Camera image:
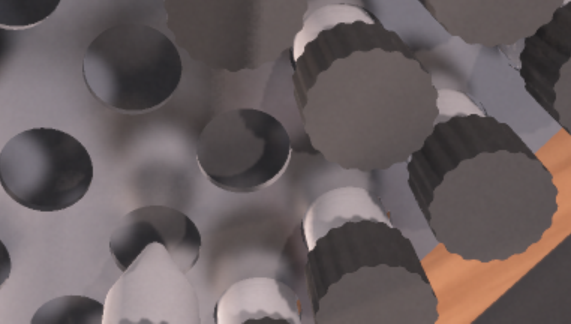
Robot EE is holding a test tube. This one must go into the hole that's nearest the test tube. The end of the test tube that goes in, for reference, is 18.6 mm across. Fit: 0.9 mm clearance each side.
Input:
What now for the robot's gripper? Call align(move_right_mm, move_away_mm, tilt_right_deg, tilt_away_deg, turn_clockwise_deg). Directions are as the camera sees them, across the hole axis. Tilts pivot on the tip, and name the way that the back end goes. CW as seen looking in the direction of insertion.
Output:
align(0.0, 0.4, 0, 0, 0)
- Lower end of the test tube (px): (155, 251)
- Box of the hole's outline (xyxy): [109, 205, 201, 283]
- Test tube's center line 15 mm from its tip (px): (152, 301)
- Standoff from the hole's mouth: 2.6 mm
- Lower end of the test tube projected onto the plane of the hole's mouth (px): (155, 243)
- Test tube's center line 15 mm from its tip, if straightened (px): (152, 302)
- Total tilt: 0°
